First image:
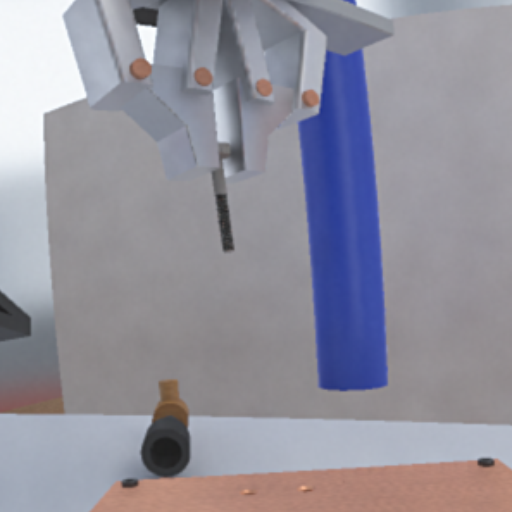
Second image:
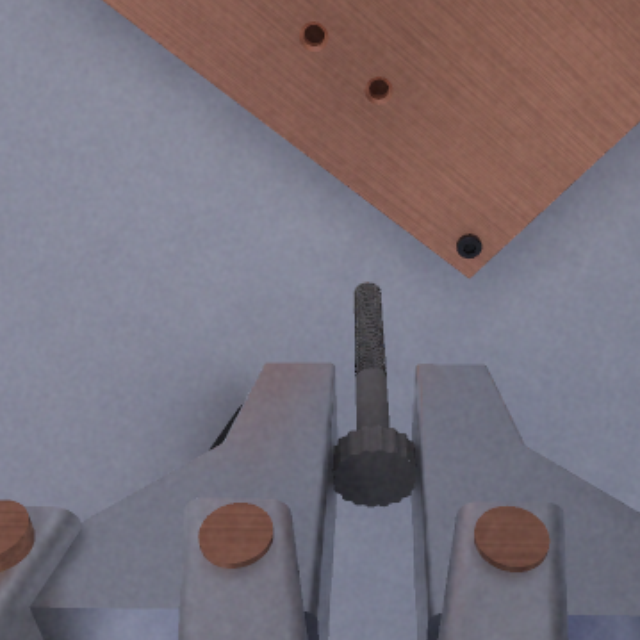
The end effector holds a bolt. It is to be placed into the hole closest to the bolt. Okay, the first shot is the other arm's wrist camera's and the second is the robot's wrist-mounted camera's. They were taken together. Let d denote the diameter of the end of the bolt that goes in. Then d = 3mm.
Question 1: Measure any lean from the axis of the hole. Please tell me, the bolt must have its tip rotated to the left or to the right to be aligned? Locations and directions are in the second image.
To the right.
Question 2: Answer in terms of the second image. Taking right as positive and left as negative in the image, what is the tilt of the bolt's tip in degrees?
-2°
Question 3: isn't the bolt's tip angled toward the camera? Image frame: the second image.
yes
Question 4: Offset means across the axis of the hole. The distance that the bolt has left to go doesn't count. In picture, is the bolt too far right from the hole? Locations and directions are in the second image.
No
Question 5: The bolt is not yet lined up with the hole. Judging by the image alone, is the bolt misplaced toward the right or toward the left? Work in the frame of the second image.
Toward the left
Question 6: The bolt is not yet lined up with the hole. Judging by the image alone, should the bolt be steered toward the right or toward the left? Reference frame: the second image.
Toward the right
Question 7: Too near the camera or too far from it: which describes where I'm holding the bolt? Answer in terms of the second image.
Too far from it.
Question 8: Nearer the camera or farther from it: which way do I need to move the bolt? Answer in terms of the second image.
Nearer the camera.
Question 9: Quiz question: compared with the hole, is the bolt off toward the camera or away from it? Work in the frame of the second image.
Away from it
